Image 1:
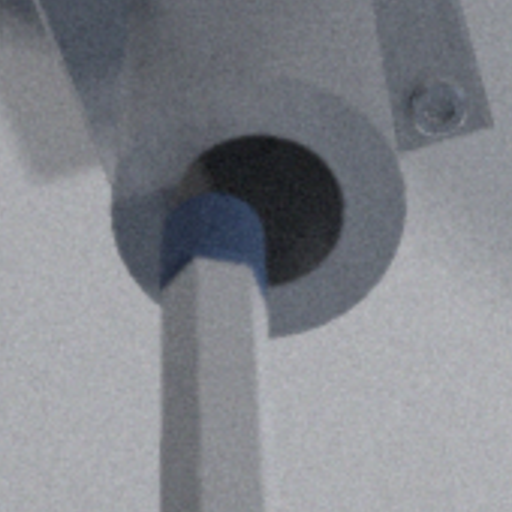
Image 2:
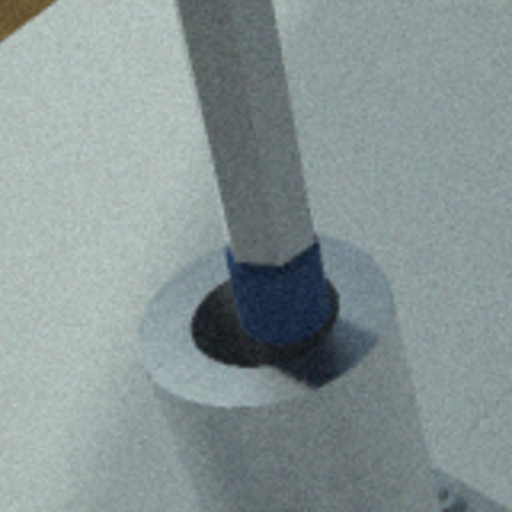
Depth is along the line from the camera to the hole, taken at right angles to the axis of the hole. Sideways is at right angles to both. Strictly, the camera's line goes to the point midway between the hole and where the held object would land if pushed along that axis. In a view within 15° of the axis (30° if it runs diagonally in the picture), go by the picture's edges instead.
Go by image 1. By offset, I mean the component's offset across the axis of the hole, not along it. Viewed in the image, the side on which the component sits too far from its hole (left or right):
Left
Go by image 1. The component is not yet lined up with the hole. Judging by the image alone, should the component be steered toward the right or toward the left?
Toward the right
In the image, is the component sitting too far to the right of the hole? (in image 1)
No
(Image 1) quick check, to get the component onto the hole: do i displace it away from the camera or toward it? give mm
toward the camera, 0.7 mm
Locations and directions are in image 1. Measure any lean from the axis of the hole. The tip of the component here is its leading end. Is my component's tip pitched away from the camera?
No.
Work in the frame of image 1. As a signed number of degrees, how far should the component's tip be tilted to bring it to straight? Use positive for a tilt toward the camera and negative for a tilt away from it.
-4°
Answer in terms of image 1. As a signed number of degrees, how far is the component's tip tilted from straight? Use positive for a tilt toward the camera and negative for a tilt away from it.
+4°
